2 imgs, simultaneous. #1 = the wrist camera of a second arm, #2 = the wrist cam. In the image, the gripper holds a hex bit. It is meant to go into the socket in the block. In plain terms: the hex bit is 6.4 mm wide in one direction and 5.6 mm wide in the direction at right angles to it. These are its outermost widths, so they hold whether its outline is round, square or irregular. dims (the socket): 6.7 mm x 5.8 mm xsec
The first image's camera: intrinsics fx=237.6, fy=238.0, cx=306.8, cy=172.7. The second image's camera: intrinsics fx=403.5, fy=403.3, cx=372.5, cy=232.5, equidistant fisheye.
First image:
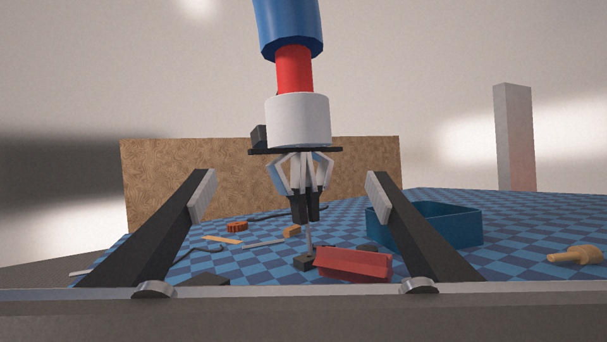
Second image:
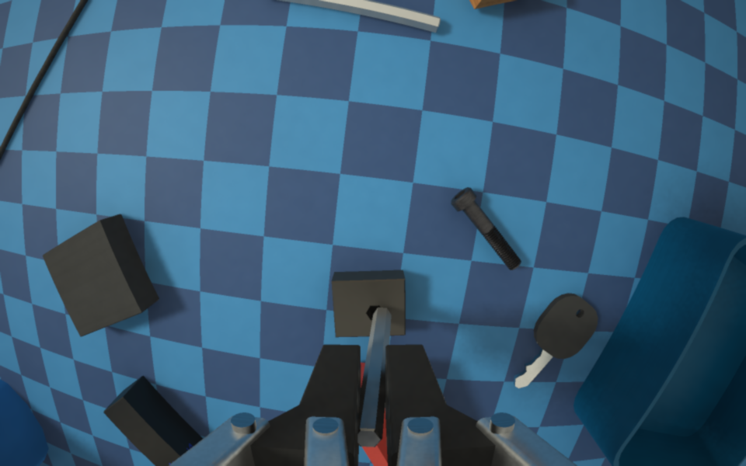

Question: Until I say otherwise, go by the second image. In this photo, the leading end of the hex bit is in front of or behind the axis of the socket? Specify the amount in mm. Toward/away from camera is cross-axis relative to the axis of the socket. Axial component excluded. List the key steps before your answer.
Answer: The second image: tip at (382, 314), socket at (375, 312)
The first image: tip at (310, 254), socket at (309, 256)
Let g be the gap along the axis, d the offset away from the second image's camera, and s the offset to the right in the second image
s ≈ 2.6 mm
In the second image it looks 0.6 mm out along the axis: 0.4 g + 0.92 d - 0.02 s = 0.6
In the first image it looks 2.3 mm out along the axis: 0.94 g - 0.29 d + 0.2 s = 2.3
Solving: g = 1.9 mm, d = -0.1 mm
Answer: In front, 0.1 mm

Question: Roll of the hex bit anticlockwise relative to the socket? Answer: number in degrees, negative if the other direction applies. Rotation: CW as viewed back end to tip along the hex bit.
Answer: -2

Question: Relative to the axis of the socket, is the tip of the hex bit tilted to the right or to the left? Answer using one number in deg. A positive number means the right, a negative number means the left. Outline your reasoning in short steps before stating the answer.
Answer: Tip at (382, 314)
50 mm back along its center line: (372, 398)
If it were straight, that would be at (386, 394)
The difference has a component of 14.4 px to the left
At about 4.09 px/mm, that's 14.4 / 4.09 = 3.5 mm
Its back end leans asin(3.5 / 50) = 4° that way, so its tip points to the right
Answer: 4

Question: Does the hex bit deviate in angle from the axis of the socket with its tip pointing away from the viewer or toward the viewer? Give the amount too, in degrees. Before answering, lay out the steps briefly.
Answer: Tip at (382, 314)
50 mm back along its center line: (372, 398)
If it were straight, that would be at (386, 394)
The difference has a component of 3.5 px away from the viewer
At about 3.25 px/mm, that's 3.5 / 3.25 = 1.1 mm
Its back end leans asin(1.1 / 50) = 1° that way, so its tip points toward the viewer
Answer: Toward, 1°

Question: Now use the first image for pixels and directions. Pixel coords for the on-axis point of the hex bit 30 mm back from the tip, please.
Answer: (307, 229)

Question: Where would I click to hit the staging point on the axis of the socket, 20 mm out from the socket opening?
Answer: (307, 239)

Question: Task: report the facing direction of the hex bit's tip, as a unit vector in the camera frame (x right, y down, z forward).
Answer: [0.12, 0.99, 0.08]

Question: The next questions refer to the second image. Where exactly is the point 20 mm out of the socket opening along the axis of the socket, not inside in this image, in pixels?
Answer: (375, 337)

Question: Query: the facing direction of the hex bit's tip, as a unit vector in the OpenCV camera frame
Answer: [0.07, -0.23, 0.97]

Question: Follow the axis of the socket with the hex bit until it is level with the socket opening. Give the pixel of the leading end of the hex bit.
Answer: (382, 312)

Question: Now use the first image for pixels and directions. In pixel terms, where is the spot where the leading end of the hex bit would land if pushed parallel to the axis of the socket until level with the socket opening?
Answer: (310, 255)
